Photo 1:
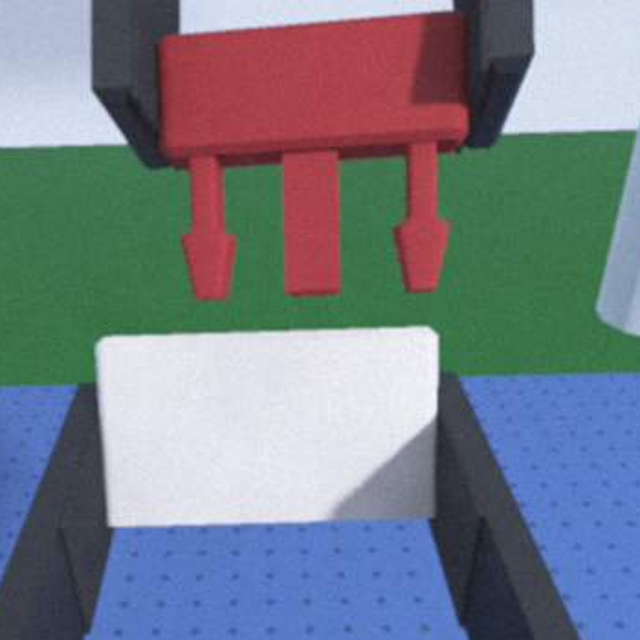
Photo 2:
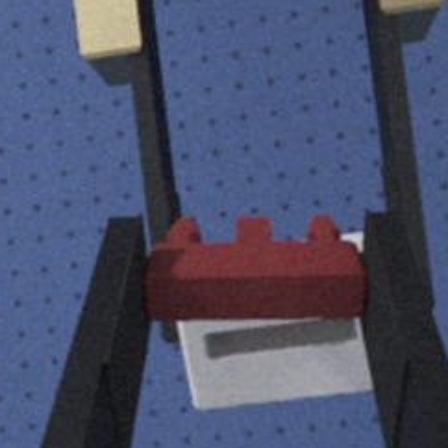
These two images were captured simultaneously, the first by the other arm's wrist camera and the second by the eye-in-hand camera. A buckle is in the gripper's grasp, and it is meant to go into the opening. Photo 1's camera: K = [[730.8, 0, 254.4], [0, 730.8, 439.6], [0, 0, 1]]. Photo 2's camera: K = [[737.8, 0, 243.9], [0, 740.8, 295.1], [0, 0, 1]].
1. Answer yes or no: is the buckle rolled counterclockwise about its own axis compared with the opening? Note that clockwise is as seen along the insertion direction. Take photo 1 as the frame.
No
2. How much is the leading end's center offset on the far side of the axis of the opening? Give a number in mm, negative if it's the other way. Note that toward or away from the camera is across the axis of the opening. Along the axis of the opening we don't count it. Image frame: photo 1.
-27.9
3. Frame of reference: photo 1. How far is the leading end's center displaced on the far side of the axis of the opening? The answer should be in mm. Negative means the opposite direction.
-27.9
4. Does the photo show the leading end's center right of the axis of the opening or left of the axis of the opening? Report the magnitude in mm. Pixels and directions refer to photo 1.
3.7 mm right
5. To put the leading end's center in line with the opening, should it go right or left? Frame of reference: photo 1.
Left
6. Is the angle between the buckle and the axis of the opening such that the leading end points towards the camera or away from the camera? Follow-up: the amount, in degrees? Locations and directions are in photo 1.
0°
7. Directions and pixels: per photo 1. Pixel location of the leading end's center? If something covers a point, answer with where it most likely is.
(313, 295)
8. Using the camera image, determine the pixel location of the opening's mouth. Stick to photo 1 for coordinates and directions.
(289, 331)
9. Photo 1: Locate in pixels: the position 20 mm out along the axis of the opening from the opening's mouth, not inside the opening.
(286, 210)
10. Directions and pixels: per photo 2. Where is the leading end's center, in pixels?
(253, 231)
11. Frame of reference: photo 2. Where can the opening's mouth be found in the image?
(280, 338)
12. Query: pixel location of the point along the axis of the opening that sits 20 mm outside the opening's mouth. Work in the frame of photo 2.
(284, 385)
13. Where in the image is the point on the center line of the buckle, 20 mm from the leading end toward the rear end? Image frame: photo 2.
(254, 269)
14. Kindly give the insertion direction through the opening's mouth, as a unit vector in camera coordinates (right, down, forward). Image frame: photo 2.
[0.01, -0.42, 0.91]
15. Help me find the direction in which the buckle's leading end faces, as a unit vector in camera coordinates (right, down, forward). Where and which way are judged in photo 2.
[0.01, -0.42, 0.91]
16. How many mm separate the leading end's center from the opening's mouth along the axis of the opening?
4.6 mm
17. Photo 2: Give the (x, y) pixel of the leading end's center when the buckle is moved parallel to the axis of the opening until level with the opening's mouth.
(253, 223)
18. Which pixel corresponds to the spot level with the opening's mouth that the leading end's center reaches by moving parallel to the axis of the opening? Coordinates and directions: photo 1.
(314, 330)
